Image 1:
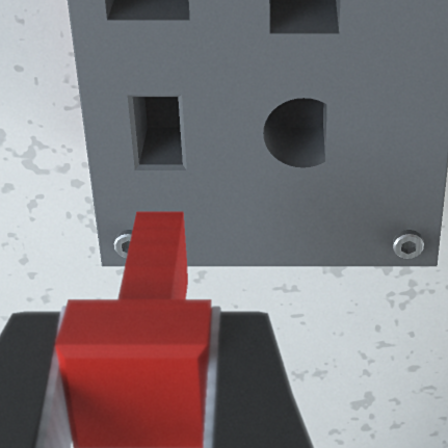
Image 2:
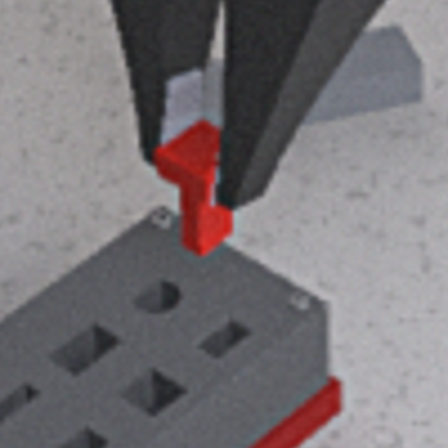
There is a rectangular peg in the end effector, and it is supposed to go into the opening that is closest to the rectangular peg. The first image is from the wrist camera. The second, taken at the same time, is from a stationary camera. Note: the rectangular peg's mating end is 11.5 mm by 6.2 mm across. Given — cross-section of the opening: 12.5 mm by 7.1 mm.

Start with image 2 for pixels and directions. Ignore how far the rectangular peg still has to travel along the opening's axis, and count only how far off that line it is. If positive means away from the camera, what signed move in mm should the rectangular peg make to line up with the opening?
-2.7 mm

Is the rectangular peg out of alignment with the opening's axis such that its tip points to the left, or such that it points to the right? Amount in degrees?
0°
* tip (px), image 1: (163, 246)
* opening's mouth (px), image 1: (157, 133)
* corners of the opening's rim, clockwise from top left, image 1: (132, 98), (177, 98), (182, 167), (138, 167)
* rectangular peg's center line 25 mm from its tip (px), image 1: (141, 377)
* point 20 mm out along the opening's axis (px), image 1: (143, 204)
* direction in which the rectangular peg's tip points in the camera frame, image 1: [0.00, -0.57, 0.82]
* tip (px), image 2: (207, 239)
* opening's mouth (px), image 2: (223, 337)
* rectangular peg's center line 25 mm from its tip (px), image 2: (204, 159)
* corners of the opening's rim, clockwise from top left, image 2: (196, 344), (229, 318), (250, 330), (217, 357)
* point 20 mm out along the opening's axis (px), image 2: (221, 278)
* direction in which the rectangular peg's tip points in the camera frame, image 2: [-0.02, 0.70, 0.71]
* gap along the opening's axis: 30.3 mm
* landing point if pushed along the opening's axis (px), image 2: (212, 330)
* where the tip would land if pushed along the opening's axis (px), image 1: (182, 133)
